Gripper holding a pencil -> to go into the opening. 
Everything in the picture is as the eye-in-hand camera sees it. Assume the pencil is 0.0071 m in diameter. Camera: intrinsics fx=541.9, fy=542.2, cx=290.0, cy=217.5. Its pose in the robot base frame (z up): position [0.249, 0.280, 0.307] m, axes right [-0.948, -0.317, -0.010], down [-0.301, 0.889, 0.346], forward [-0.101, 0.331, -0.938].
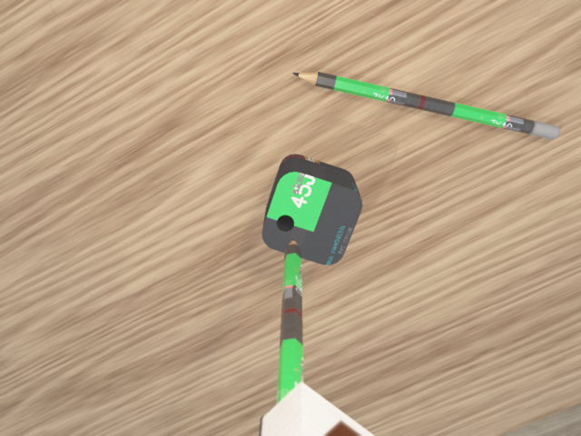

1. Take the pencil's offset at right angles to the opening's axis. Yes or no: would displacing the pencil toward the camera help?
No
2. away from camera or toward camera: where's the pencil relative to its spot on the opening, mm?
toward camera, 2.0 mm
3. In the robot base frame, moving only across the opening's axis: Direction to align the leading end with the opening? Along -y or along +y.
+y
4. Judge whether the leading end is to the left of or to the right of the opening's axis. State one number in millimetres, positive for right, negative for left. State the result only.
3.8
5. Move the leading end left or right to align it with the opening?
Left
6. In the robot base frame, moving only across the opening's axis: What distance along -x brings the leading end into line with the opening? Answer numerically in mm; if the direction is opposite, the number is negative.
-3.0
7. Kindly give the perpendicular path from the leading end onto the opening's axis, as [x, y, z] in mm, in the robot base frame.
[3.0, 3.0, 0.0]
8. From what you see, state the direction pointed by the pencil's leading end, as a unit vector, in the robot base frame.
[0.00, 0.00, -1.00]
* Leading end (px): (293, 240)
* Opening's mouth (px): (285, 223)
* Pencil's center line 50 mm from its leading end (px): (292, 294)
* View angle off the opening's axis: 20.8°
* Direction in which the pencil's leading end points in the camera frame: [0.01, -0.34, 0.94]
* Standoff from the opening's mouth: 25.8 mm
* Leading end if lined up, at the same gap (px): (284, 244)
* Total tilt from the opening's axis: 0.1°
